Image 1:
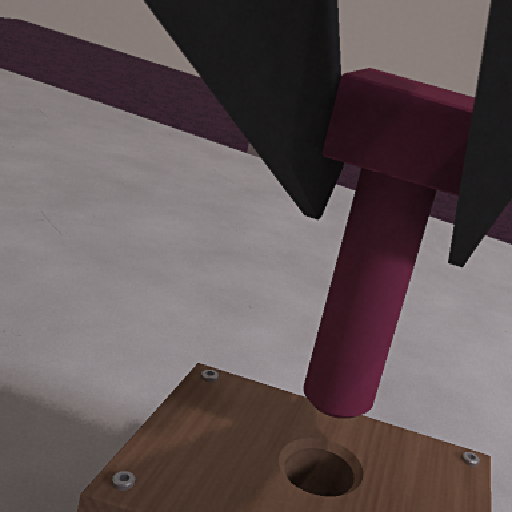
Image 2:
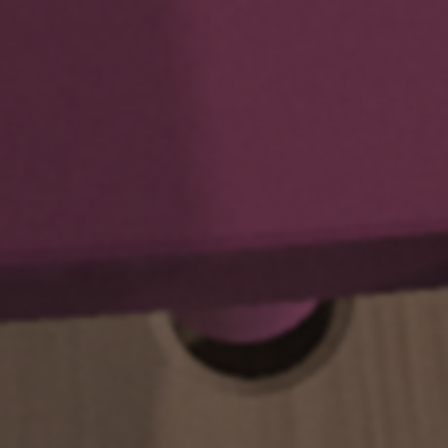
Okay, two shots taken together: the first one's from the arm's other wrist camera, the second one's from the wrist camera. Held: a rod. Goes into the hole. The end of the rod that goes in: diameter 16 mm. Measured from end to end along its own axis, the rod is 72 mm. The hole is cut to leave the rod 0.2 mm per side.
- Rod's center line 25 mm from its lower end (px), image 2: (233, 181)
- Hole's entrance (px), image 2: (250, 291)
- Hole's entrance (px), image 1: (321, 465)
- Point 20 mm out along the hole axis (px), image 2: (247, 250)
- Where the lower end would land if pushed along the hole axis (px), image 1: (319, 462)
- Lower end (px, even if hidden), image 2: (239, 250)
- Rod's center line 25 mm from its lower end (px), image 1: (364, 301)
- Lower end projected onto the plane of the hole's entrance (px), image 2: (242, 284)
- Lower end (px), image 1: (336, 401)

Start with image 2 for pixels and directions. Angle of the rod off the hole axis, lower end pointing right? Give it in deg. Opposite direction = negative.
0.0
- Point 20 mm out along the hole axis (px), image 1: (342, 389)
